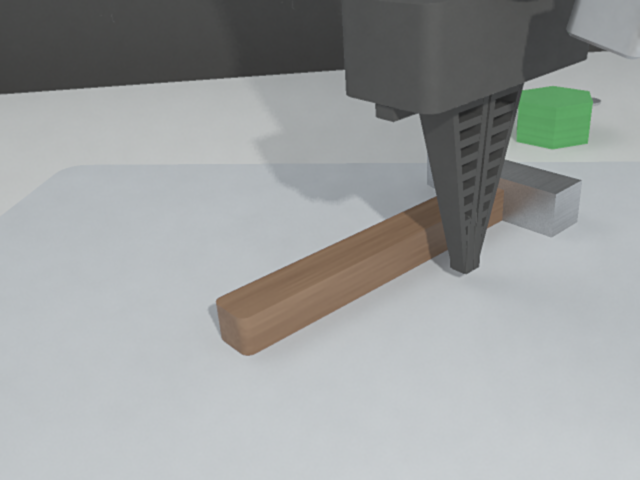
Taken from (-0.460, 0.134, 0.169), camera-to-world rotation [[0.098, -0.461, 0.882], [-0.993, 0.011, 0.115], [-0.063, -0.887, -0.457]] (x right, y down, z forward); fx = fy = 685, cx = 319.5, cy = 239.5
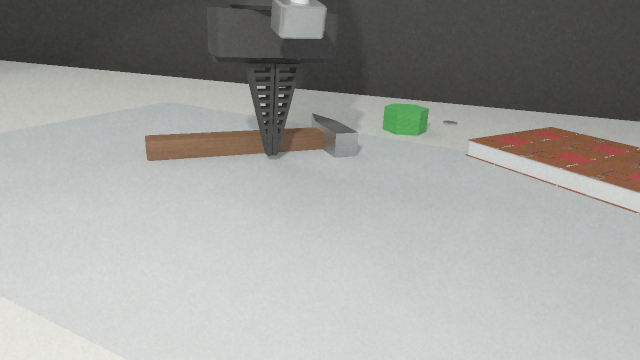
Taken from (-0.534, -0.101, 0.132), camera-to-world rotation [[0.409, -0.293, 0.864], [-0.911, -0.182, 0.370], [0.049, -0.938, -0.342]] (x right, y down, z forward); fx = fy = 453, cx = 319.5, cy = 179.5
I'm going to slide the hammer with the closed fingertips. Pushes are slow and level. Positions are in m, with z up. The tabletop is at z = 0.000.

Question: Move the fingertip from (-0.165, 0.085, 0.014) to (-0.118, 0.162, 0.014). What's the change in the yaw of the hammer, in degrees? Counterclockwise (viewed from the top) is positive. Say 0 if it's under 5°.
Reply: -42
